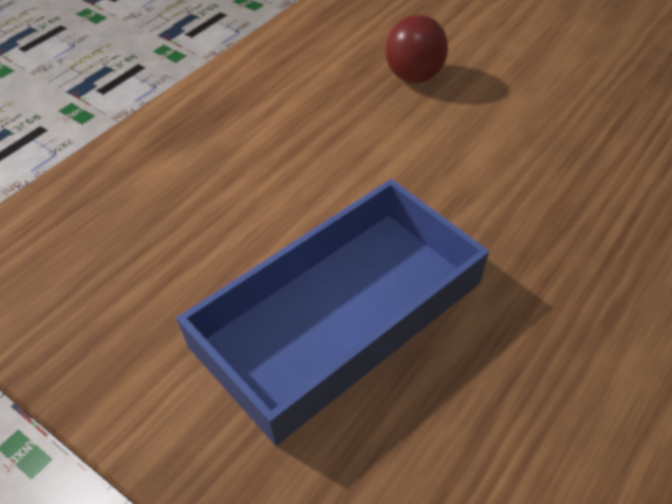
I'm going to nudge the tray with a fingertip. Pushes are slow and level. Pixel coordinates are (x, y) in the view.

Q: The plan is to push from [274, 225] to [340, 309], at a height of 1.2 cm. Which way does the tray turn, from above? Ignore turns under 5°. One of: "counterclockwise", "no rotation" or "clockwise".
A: no rotation
